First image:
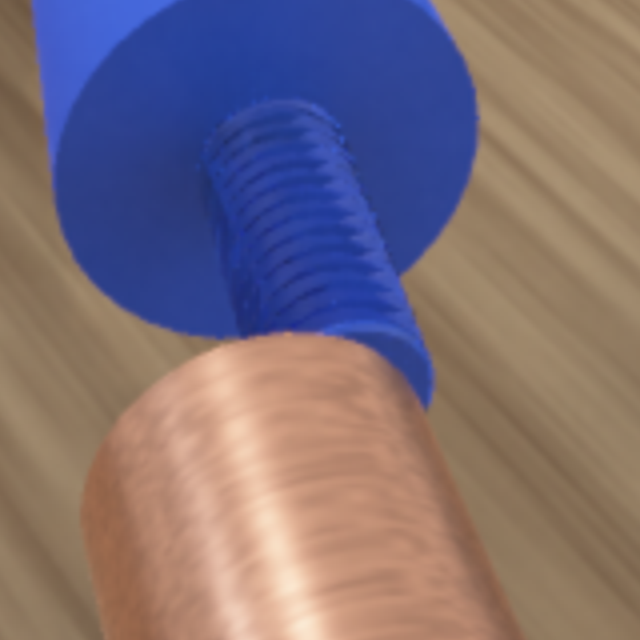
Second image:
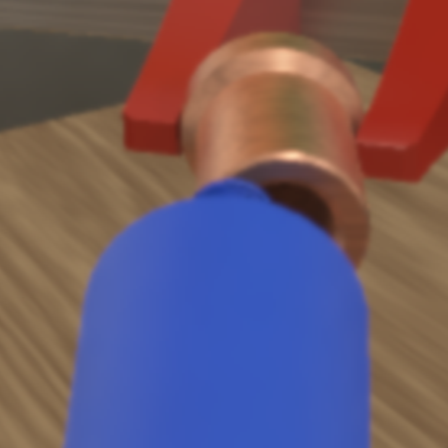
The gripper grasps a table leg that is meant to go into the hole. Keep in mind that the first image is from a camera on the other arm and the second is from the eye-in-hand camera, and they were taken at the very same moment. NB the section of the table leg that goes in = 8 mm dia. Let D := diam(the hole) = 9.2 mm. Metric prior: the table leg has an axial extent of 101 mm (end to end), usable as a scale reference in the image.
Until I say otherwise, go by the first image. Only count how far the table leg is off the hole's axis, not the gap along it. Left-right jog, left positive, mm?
5 mm

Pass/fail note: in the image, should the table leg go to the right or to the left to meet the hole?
To the left

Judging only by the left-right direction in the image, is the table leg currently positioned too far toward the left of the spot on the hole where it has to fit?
No

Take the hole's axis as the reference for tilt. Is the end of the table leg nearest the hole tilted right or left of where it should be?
left

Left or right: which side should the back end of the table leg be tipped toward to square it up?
Left

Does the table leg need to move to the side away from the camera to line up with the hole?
Yes

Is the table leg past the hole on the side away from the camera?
No
